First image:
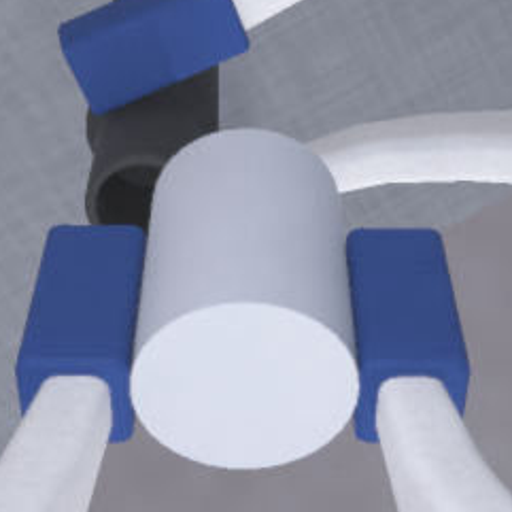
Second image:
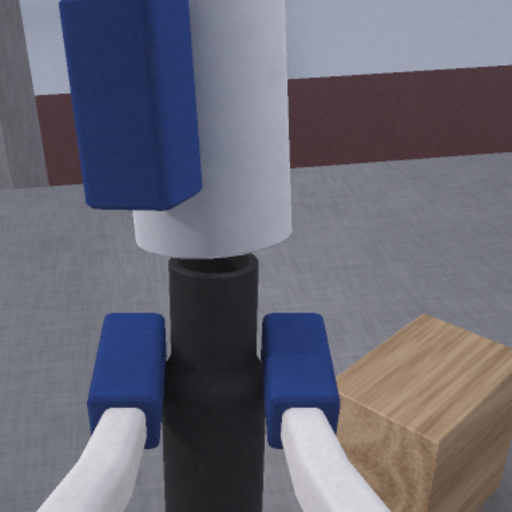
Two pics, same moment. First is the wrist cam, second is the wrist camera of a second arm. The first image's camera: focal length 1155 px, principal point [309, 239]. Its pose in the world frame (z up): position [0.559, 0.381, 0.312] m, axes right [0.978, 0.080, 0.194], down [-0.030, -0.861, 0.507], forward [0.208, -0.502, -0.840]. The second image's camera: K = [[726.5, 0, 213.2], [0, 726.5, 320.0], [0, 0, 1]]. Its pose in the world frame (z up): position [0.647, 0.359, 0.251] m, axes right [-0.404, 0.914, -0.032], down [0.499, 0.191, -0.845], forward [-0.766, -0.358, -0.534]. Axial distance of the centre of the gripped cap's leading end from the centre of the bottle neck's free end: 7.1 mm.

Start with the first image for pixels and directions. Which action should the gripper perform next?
Swing the gripped cap's rear end 5° toward the camera, pivoting on its leading end. Shift the gripped cap 10.3 mm left and 4.6 mm away from the camera. Then guide it straight on.
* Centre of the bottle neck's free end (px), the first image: [143, 207]
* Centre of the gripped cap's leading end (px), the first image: [246, 207]
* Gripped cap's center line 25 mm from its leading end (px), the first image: [245, 385]
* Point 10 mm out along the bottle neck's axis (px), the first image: [138, 259]
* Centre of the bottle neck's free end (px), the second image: [213, 259]
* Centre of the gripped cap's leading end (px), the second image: [214, 236]
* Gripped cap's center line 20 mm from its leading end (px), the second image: [200, 54]
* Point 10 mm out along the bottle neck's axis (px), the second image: [213, 187]
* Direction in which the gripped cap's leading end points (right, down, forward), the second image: [0.07, 0.93, 0.37]
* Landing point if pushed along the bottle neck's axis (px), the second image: [214, 292]
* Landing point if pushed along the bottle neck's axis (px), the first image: [245, 172]
